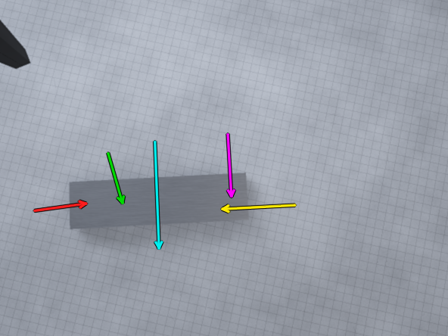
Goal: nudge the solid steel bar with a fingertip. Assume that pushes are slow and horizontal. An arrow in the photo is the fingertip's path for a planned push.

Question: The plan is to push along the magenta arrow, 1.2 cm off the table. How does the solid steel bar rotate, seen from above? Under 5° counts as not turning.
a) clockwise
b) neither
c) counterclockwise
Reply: a
